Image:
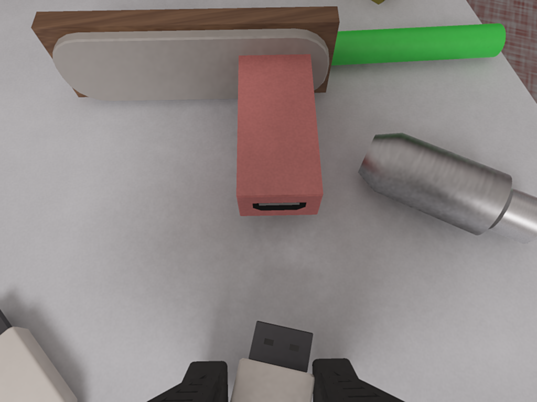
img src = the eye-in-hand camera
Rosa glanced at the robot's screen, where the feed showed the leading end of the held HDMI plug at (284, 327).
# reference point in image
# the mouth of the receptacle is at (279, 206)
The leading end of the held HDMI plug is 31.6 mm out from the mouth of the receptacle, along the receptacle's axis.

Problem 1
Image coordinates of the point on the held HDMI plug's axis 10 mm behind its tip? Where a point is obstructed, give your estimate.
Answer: (276, 370)

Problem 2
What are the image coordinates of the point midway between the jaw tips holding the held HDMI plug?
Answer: (270, 387)

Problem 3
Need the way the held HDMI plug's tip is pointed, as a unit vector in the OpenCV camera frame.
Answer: [0.21, -0.89, 0.41]

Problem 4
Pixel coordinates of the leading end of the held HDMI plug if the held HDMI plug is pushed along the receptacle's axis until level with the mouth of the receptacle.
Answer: (280, 211)

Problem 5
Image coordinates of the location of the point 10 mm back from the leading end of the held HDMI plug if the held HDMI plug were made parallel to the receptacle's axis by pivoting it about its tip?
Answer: (286, 371)

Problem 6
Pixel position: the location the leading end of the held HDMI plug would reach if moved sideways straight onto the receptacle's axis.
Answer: (283, 326)

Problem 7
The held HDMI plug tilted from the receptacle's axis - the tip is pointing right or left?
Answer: Right

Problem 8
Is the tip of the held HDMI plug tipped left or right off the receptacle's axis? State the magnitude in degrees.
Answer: Right, 13°

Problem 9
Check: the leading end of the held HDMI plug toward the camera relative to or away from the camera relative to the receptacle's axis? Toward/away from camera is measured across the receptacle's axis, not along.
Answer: Away
